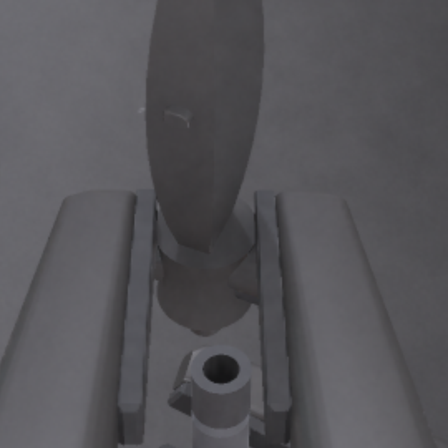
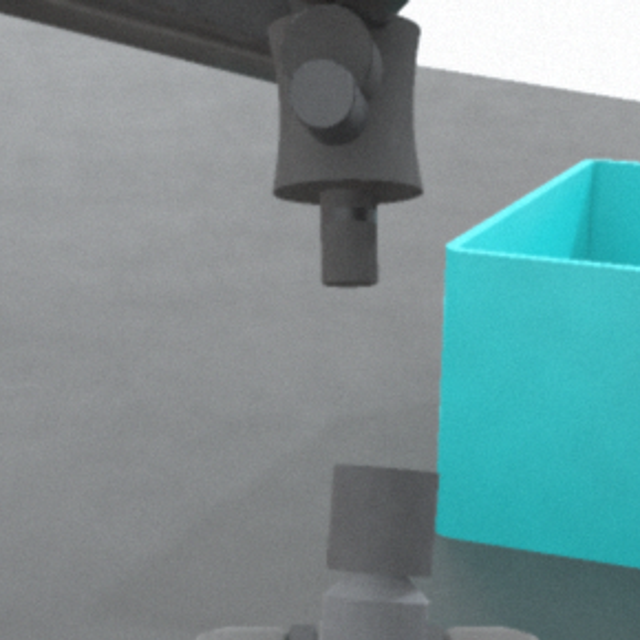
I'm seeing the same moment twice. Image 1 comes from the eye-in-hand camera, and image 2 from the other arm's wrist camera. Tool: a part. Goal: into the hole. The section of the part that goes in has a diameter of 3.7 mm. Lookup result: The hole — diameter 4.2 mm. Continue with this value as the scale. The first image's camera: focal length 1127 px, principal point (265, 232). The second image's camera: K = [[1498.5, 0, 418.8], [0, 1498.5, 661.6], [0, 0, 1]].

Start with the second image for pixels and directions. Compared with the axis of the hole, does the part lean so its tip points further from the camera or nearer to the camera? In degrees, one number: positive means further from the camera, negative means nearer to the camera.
2
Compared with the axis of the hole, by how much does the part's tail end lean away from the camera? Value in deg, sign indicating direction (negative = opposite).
-2
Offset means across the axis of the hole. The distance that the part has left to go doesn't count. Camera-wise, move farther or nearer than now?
Nearer
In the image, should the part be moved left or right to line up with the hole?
Right
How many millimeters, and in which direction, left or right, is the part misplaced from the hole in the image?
3.4 mm, left
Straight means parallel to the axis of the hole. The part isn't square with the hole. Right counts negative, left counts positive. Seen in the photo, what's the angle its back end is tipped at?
6°
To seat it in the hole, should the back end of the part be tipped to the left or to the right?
right
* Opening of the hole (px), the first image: (221, 369)
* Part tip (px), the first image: (205, 322)
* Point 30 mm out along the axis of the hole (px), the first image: (222, 171)
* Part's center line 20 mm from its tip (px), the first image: (205, 196)
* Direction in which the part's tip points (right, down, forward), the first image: [-0.04, 0.63, 0.78]
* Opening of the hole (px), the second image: (387, 469)
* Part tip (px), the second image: (349, 284)
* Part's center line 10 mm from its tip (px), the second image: (346, 124)
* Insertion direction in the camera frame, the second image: [-0.08, 0.99, 0.10]
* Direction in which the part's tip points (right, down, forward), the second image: [0.01, 0.99, 0.13]
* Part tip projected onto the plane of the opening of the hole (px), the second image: (335, 465)
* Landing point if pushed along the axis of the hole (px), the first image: (205, 390)
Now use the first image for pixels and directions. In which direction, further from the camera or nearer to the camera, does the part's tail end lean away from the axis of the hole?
Nearer
